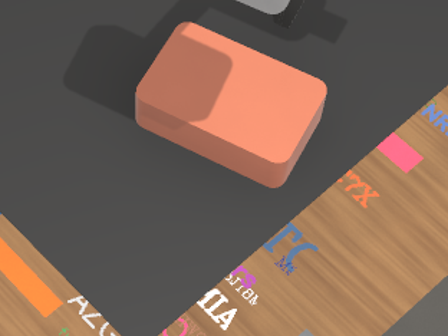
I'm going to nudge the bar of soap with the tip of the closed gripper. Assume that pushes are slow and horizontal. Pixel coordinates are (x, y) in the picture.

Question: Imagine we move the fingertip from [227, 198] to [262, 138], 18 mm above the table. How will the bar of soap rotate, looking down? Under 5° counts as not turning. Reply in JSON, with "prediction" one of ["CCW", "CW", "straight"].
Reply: {"prediction": "CCW"}

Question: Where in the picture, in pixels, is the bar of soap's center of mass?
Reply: [229, 103]
